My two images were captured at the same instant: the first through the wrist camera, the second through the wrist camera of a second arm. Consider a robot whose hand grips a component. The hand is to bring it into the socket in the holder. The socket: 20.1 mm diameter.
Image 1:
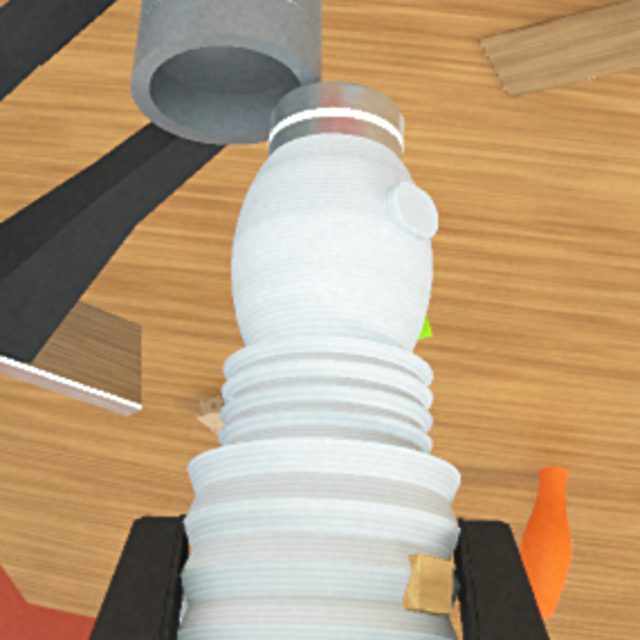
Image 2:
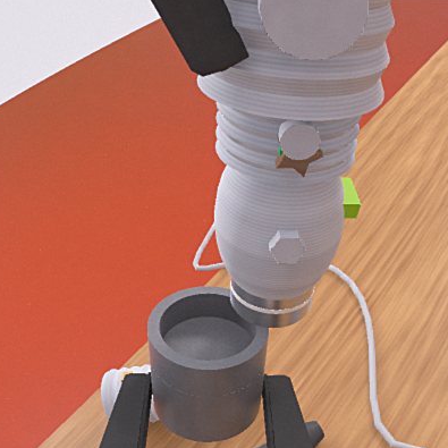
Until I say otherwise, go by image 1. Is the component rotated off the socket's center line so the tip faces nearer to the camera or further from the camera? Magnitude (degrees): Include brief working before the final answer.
Tip at [337, 117]
50 mm back along its center line: [323, 486]
If it were straight, that would be at [334, 483]
The difference has a component of 2.9 px further from the camera
At about 2.42 px/mm, that's 2.9 / 2.42 = 1.2 mm
Its rear end leans asin(1.2 / 50) = 1° that way, so its tip points nearer to the camera
=> nearer, 1°

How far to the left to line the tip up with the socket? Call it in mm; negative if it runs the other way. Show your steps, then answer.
Tip at [337, 117], socket at [225, 93]
Gap along the axis ≈ 0.4 mm
Pushed straight in, it lands at [337, 114]
Its miss has a component of 112.0 px to the right
Scale that way ≈ 7.6 px/mm
Offset = 112.0 / 7.6 = 14.7 mm
=> 14.7

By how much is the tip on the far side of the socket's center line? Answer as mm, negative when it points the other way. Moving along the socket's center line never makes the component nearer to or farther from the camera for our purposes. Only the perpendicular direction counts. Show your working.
Image 1: tip at [337, 117], socket at [225, 93]
Image 2: tip at [270, 300], socket at [208, 324]
Let g be the gap along the axis, d the offset away from image 1's camera, and s the offset to the right in image 1
s ≈ 14.7 mm
In image 1 it looks 2.2 mm out along the axis: 0.81 g + 0.58 d - 0.04 s = 2.2
In image 2 it looks 5.4 mm out along the axis: 0.73 g - 0.49 d + 0.48 s = 5.4
Solving: g = 0.5 mm, d = 4.1 mm
=> 4.1

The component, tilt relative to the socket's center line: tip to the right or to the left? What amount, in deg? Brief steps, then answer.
Tip at [337, 117]
50 mm back along its center line: [323, 486]
If it were straight, that would be at [334, 483]
The difference has a component of 10.7 px to the left
At about 8.74 px/mm, that's 10.7 / 8.74 = 1.2 mm
Its rear end leans asin(1.2 / 50) = 1° that way, so its tip points to the right
=> right, 1°

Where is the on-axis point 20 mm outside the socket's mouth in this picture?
[217, 227]

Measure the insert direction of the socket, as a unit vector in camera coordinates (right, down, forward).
[0.02, -0.90, 0.44]

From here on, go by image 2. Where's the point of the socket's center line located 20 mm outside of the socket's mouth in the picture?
[209, 244]

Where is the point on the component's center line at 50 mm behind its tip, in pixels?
[291, 76]

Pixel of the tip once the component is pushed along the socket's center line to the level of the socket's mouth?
[270, 301]

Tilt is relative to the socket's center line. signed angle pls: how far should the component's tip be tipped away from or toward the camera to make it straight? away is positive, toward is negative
-2°
